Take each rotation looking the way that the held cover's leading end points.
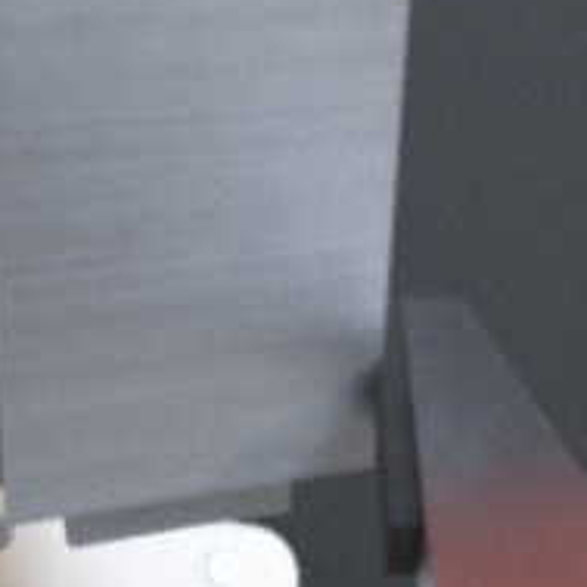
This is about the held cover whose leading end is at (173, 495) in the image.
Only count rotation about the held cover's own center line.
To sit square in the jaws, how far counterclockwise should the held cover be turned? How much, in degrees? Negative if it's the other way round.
-16

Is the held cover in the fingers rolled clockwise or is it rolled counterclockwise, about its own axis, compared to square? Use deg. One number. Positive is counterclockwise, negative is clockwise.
16
